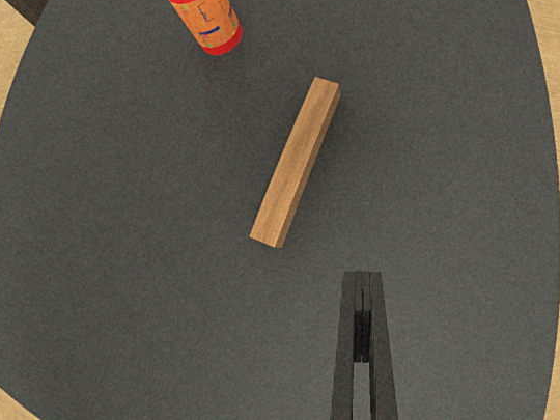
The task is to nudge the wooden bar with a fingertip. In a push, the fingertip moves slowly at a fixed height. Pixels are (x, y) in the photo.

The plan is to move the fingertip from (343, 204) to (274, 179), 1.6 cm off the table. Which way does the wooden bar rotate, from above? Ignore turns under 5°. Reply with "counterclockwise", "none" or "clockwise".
clockwise
